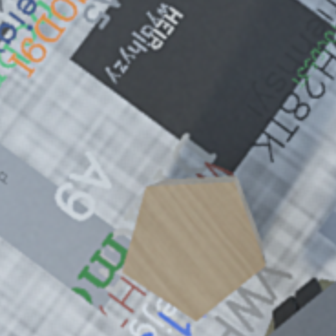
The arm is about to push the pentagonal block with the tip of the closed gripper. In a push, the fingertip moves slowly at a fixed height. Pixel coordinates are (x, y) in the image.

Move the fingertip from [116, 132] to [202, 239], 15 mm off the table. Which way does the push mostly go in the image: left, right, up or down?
down

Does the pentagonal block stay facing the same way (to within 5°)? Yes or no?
Yes
